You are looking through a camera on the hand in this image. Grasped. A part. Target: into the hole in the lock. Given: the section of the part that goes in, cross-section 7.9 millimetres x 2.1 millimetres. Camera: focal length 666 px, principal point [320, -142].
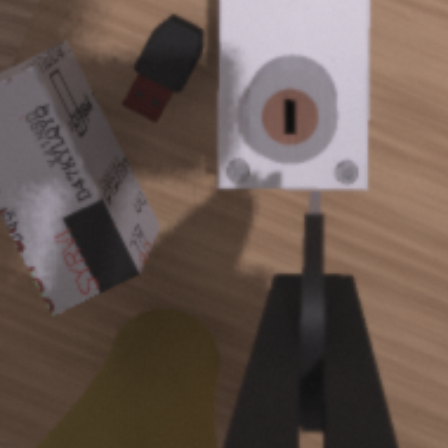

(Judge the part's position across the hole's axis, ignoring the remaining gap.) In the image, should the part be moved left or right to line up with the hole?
Left
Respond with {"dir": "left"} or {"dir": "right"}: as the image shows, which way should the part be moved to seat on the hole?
{"dir": "left"}
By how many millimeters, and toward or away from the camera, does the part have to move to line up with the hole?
4.5 mm toward the camera.
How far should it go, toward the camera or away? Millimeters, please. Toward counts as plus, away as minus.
+4.5 mm
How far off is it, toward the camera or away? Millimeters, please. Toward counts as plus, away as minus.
-4.5 mm
